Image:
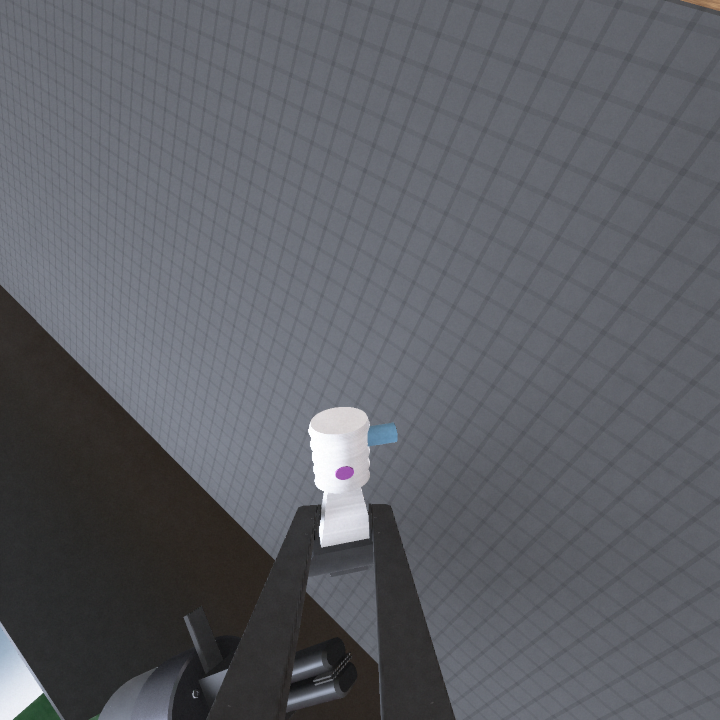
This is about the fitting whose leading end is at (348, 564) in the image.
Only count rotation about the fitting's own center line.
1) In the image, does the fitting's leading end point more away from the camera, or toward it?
away
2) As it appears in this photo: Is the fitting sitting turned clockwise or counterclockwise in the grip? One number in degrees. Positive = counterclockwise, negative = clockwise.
+11
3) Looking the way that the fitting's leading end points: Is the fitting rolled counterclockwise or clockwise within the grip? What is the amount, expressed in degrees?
11° counterclockwise
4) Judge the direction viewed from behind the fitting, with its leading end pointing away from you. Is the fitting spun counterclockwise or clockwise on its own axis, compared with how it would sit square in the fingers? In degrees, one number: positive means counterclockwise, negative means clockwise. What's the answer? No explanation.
+11
